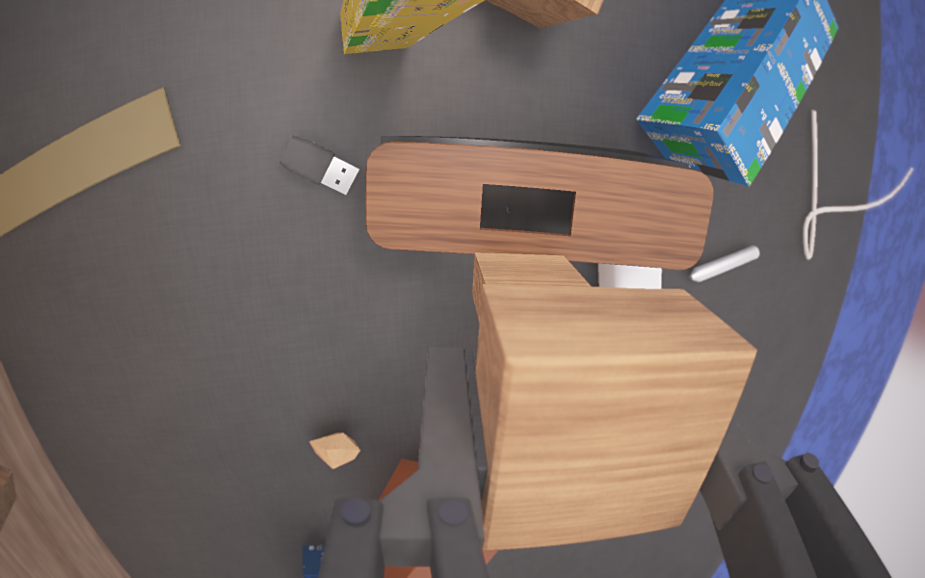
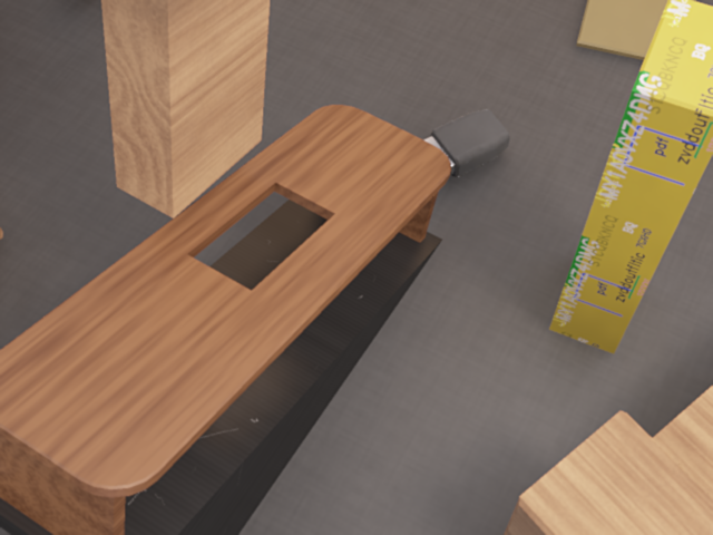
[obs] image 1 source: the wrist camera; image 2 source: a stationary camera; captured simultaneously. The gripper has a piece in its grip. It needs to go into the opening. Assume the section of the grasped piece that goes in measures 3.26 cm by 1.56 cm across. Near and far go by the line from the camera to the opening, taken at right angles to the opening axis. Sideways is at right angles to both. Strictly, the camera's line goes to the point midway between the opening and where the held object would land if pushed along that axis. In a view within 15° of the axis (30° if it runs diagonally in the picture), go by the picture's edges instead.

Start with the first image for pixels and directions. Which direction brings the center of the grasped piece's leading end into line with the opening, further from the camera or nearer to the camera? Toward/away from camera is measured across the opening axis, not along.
nearer
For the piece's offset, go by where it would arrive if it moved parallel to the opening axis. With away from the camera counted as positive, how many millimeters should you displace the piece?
-20 mm
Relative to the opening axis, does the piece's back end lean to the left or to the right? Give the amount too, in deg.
right, 5.9 degrees
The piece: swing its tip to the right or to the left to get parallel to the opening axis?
right
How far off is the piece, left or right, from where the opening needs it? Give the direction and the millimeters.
11 mm left
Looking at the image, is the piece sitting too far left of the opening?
Yes
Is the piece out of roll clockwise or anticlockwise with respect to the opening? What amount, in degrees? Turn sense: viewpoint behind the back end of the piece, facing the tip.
0.0 degrees
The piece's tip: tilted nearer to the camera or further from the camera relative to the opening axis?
nearer
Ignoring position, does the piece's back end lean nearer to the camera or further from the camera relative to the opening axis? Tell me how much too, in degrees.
further, 2.5 degrees
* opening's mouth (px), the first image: (527, 210)
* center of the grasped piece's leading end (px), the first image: (518, 274)
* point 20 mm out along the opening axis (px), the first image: (534, 223)
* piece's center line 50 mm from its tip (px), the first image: (553, 340)
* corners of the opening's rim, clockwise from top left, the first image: (482, 183), (576, 191), (570, 236), (479, 229)
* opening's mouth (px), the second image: (264, 233)
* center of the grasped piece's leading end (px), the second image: (191, 162)
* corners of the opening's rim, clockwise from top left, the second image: (187, 254), (275, 182), (335, 213), (251, 290)
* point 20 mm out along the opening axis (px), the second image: (275, 161)
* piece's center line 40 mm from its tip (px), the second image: (190, 12)
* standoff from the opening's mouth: 7 mm
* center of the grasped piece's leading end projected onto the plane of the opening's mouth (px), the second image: (189, 185)
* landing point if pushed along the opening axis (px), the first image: (516, 268)
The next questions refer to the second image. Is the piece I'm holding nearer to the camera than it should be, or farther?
It's farther than it should be.
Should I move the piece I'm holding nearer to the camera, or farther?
I should move it nearer.
